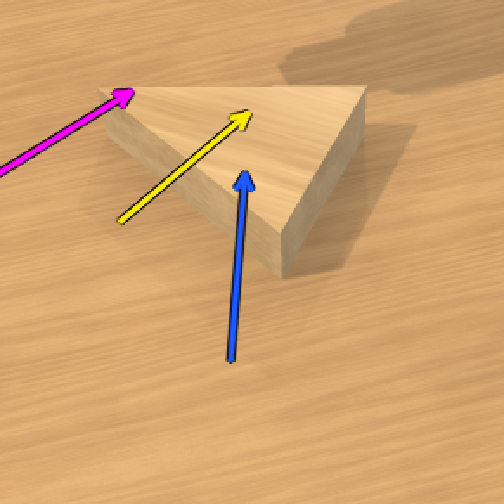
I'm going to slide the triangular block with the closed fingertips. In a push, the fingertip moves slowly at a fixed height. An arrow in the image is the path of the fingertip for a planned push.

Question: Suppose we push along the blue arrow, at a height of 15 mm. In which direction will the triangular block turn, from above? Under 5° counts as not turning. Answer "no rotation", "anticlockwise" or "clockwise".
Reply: anticlockwise
